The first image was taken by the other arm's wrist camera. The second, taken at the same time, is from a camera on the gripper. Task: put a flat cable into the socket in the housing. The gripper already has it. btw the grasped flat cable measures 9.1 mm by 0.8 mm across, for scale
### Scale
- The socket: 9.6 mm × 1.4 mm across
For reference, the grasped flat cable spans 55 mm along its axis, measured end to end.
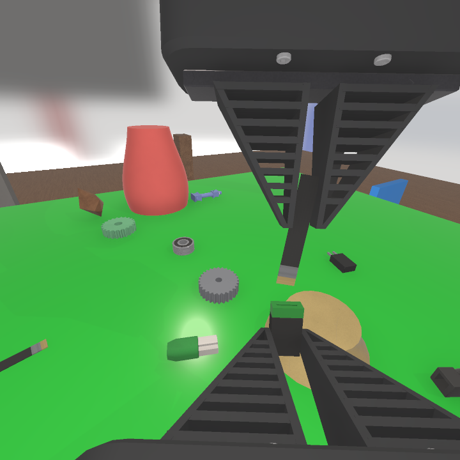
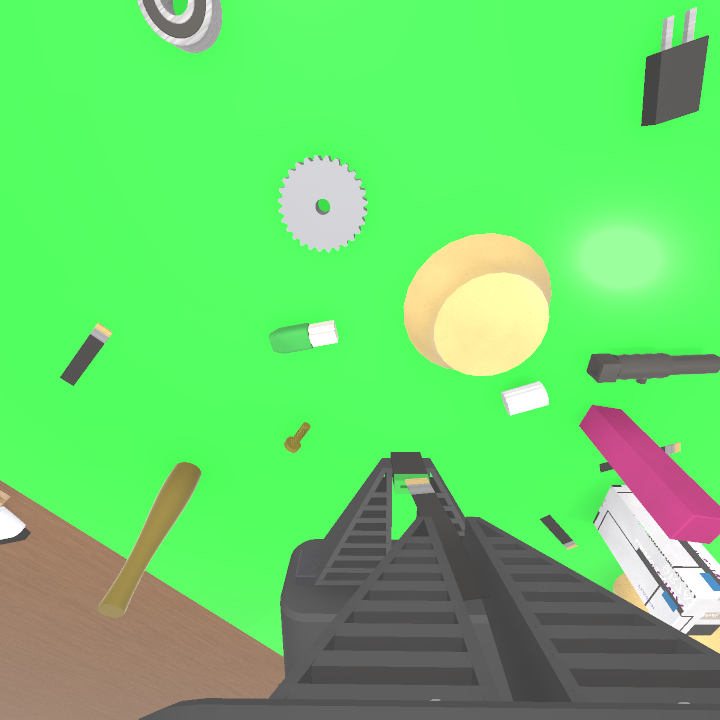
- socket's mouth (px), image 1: [286, 304]
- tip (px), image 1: [285, 284]
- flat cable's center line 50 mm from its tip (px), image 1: [308, 185]
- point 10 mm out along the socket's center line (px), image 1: [288, 285]
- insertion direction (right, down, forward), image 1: [-0.02, 0.98, 0.20]
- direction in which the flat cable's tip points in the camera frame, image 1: [-0.16, 0.96, 0.22]
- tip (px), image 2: [415, 479]
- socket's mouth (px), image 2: [412, 487]
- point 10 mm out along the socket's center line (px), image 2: [415, 501]
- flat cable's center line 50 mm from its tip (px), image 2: [469, 583]
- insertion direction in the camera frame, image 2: [0.01, -0.22, 0.98]
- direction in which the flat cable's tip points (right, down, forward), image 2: [-0.13, -0.23, 0.96]
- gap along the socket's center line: 6.9 mm
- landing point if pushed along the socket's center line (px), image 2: [413, 470]
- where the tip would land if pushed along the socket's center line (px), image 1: [284, 296]
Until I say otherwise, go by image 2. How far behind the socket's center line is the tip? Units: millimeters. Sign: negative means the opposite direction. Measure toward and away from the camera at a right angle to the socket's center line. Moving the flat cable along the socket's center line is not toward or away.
-7.5
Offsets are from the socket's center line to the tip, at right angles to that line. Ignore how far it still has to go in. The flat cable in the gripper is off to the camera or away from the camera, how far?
To the camera, 7.5 mm.
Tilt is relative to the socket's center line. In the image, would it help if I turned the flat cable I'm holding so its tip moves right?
Yes
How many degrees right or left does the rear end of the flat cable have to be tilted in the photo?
7.7° left.
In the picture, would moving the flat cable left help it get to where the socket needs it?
Yes
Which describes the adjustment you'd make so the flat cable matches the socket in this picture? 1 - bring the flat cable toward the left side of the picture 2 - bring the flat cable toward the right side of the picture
1
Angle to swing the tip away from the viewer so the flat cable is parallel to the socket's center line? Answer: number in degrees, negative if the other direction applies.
+3.0
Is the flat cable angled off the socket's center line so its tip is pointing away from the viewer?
no
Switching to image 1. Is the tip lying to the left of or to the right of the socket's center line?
left
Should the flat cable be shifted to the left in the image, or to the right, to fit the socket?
It should be shifted to the right.
